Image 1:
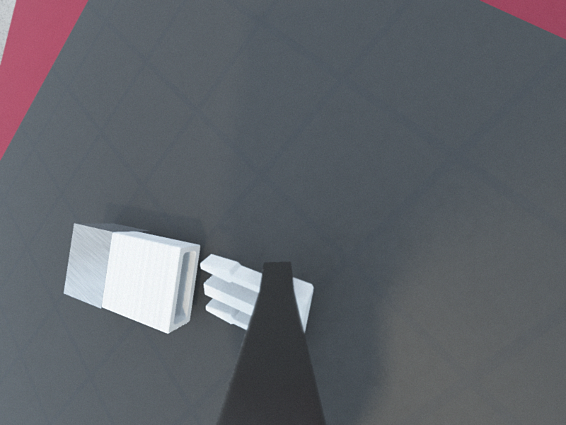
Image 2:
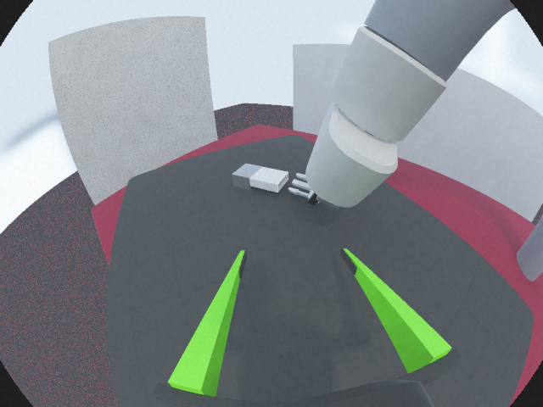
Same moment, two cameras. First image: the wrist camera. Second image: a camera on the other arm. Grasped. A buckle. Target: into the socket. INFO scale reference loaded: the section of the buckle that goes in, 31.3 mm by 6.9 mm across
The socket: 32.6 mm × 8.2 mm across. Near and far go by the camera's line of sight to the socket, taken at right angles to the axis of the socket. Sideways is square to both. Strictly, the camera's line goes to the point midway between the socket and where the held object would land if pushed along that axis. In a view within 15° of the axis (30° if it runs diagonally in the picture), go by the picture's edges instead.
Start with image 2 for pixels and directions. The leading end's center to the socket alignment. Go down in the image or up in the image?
Down
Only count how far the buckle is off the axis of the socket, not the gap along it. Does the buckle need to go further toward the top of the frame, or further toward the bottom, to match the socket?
Further toward the bottom
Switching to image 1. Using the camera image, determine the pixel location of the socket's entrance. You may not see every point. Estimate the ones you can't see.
x=185, y=286
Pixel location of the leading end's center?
x=208, y=283
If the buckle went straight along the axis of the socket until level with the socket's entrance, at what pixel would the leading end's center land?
x=186, y=276
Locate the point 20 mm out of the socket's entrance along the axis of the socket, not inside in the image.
x=221, y=297
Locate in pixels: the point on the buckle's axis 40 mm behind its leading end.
x=293, y=320
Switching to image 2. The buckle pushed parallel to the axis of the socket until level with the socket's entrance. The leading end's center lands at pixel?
x=284, y=180
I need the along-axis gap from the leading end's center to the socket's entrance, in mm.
13 mm
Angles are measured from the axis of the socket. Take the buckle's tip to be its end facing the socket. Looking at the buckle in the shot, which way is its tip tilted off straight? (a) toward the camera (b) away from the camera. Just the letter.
b
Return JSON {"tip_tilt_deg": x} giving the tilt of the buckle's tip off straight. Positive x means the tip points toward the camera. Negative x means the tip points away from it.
{"tip_tilt_deg": -6}
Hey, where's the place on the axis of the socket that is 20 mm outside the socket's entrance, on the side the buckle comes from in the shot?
x=297, y=185
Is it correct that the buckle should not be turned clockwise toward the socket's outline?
No
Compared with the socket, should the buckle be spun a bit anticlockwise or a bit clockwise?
clockwise
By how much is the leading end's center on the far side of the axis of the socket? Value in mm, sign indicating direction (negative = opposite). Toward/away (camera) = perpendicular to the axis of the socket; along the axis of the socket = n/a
4
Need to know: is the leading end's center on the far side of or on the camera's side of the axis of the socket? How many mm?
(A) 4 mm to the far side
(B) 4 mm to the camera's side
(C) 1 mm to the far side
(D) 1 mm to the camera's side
A
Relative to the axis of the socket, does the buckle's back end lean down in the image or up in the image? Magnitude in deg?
Down, 5 deg
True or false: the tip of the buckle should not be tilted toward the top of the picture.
True
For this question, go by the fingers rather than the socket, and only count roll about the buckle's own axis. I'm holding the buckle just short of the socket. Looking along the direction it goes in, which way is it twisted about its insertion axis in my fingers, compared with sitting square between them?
Counterclockwise
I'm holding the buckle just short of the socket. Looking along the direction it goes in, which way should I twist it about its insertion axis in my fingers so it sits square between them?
Clockwise
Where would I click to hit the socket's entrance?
x=283, y=181
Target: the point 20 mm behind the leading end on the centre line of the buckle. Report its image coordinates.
x=306, y=186
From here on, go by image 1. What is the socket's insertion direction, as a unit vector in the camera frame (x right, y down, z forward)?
[-0.94, -0.12, 0.33]
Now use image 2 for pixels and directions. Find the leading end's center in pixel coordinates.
x=293, y=182
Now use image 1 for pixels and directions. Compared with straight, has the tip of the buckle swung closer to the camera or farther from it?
closer
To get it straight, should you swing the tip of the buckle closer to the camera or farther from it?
farther
